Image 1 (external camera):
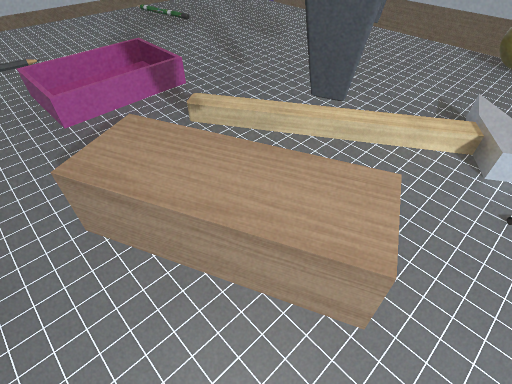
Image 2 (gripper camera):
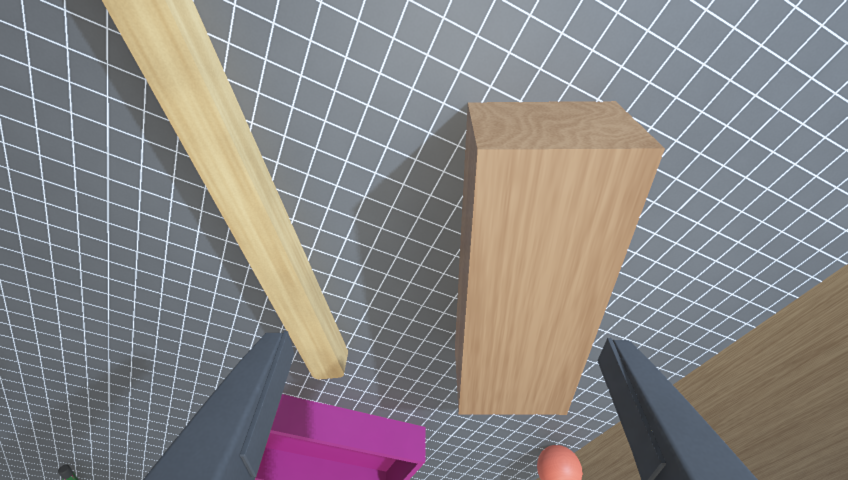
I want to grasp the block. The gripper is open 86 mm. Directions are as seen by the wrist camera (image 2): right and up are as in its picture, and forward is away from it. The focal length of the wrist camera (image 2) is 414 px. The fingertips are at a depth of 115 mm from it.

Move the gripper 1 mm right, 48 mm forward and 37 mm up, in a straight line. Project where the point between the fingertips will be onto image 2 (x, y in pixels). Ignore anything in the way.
(441, 221)

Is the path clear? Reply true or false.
false

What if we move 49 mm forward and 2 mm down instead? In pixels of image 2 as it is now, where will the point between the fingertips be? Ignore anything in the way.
(440, 318)

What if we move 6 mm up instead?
(446, 324)

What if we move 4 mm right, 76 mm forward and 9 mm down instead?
(447, 321)
